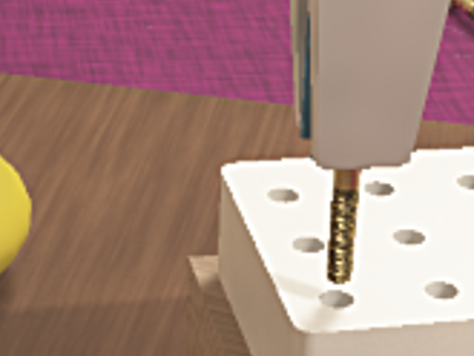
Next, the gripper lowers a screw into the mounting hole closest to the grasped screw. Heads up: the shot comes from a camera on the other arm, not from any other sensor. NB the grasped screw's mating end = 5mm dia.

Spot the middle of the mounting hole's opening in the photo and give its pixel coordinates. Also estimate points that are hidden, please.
(336, 299)
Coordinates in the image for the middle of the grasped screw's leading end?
(338, 277)
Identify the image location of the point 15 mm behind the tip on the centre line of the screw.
(344, 204)
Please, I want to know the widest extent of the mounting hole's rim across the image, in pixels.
35
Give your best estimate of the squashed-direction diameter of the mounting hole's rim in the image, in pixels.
18
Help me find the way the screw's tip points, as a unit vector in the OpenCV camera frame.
[-0.06, 0.84, 0.54]
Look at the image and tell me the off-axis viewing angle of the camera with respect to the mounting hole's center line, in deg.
58.8
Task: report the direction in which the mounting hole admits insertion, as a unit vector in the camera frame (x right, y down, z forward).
[-0.06, 0.84, 0.53]
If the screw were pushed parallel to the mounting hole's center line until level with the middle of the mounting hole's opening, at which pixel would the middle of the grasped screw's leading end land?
(336, 300)
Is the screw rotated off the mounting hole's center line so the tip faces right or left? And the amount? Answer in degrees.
0.1 degrees right
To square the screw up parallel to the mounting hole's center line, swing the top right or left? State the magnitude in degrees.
0.1 degrees right
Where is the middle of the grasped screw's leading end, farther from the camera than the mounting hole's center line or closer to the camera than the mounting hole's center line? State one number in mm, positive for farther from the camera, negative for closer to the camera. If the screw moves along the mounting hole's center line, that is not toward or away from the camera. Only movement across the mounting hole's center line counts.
-0.7
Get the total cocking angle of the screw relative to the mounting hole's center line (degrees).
0.3
